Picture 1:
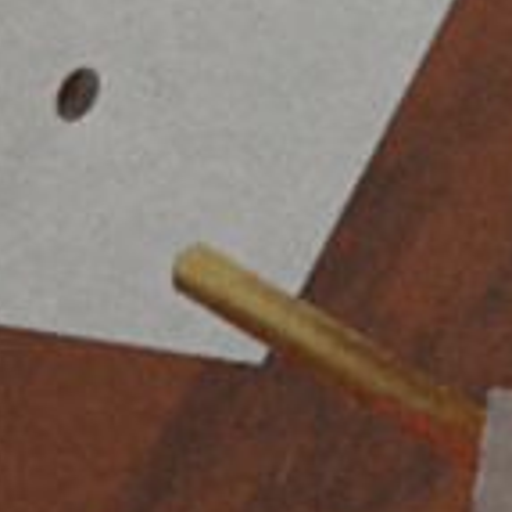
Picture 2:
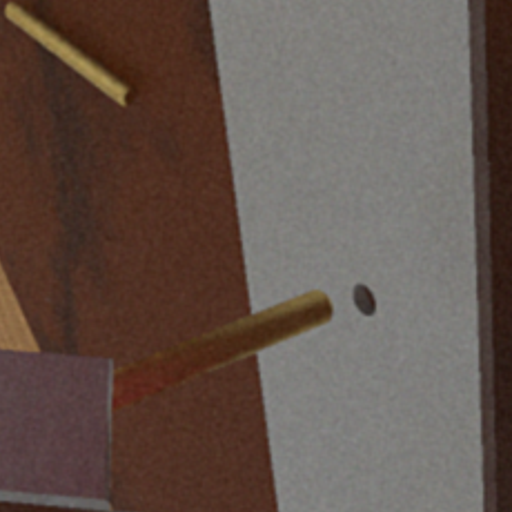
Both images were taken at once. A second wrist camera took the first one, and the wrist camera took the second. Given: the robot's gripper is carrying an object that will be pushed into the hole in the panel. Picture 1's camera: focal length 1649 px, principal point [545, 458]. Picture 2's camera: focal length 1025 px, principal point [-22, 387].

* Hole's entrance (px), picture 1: [77, 94]
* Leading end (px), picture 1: [184, 263]
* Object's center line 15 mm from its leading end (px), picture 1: [332, 353]
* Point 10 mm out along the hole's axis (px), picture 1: [174, 154]
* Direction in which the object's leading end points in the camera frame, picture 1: [-0.81, -0.49, 0.32]
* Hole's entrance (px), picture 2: [364, 300]
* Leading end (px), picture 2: [325, 304]
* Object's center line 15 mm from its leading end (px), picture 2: [218, 347]
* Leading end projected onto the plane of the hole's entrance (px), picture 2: [402, 272]
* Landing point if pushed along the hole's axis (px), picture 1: [80, 195]
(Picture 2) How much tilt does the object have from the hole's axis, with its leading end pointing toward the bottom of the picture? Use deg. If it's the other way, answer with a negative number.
0
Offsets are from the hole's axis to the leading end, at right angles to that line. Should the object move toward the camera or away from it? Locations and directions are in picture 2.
away
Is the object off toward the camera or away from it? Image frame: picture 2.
toward
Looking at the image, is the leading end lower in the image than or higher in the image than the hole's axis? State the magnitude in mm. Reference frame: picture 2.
Higher, 1 mm
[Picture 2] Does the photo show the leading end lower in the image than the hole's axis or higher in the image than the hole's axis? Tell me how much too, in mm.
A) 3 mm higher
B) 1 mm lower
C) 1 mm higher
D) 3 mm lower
C
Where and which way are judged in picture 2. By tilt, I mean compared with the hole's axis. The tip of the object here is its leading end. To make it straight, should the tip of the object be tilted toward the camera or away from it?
The tip should be tilted 2° away from the camera.
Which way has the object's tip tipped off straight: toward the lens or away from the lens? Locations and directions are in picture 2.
Toward the lens, by 2°.
